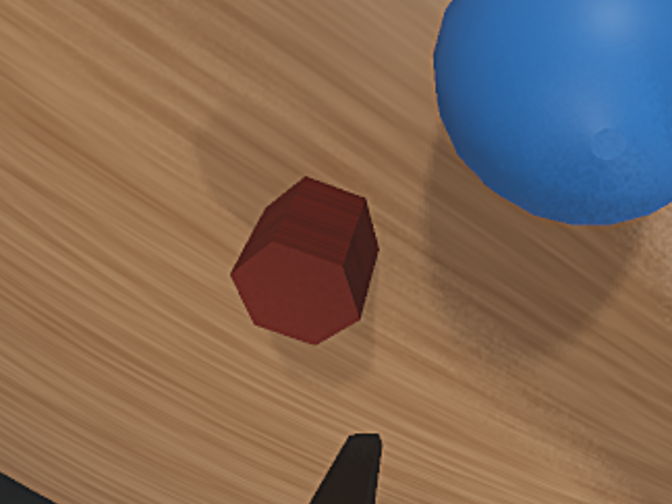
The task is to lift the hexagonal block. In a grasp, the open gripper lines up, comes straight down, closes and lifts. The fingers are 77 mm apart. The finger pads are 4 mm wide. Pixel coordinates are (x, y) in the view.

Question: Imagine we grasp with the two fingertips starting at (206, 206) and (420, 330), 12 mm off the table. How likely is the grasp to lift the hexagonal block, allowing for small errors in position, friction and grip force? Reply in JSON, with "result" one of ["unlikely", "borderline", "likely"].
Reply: {"result": "likely"}
